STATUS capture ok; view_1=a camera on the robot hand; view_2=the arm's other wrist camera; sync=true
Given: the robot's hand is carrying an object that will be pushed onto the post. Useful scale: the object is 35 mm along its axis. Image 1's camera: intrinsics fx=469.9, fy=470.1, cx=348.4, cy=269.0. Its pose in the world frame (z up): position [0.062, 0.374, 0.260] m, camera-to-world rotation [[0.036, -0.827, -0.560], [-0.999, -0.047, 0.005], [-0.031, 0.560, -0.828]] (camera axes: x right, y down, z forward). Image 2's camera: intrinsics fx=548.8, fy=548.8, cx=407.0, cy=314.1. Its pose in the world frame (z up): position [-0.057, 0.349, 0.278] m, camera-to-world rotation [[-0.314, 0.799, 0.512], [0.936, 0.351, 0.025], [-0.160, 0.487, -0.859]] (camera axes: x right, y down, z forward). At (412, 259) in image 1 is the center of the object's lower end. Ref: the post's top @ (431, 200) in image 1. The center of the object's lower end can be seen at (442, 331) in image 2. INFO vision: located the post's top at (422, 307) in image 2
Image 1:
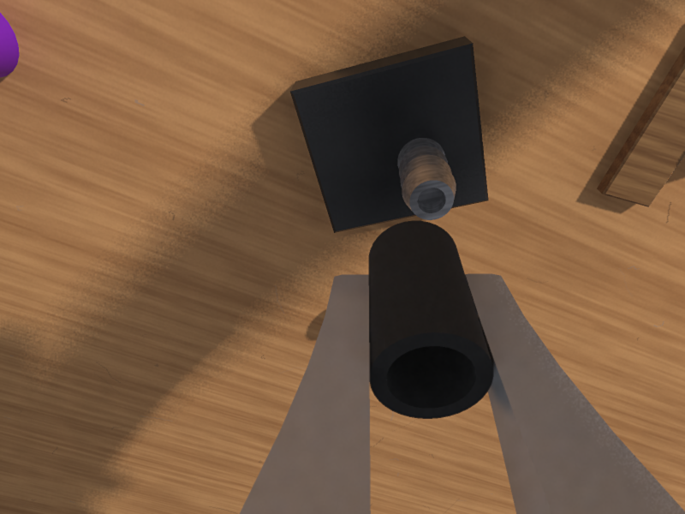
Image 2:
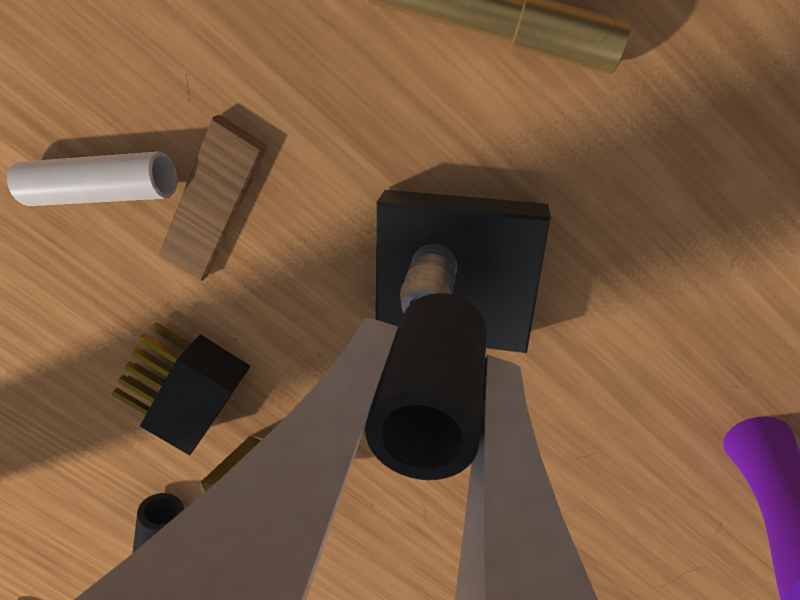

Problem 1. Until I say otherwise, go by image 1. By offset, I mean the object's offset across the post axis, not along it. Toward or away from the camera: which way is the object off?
Away from the camera
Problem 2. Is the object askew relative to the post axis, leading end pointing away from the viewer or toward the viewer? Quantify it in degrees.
0 deg
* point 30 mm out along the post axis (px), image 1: (449, 269)
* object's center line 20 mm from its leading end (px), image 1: (421, 317)
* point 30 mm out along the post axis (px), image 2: (402, 376)
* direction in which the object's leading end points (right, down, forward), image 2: [0.16, -0.49, 0.86]
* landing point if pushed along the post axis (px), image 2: (450, 295)
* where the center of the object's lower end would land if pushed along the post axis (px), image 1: (407, 221)
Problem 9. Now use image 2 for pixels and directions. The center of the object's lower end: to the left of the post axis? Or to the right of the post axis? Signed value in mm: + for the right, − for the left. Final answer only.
6
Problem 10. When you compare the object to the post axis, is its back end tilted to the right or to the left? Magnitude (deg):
0 deg
